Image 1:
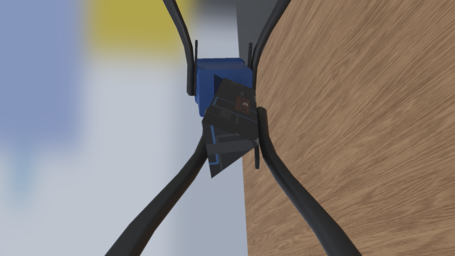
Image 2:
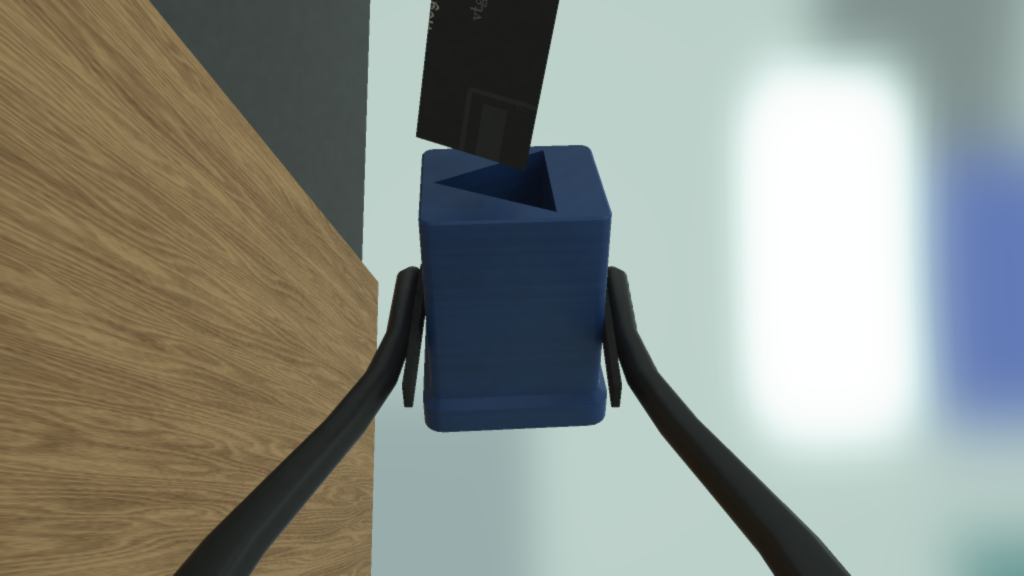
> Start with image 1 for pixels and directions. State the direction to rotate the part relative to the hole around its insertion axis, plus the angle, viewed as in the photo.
clockwise, 8°

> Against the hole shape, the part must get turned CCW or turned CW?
CW

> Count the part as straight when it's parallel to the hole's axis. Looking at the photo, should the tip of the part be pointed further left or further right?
It should be pointed further left.

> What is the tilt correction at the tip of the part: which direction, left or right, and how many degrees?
Left, 10°

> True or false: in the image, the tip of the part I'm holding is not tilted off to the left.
True

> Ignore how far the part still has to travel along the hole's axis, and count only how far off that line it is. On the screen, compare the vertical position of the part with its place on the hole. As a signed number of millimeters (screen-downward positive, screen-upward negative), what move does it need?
+1.9 mm

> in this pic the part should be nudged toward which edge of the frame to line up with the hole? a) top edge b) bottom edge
b

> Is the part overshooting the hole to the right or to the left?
right

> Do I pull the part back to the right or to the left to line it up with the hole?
left
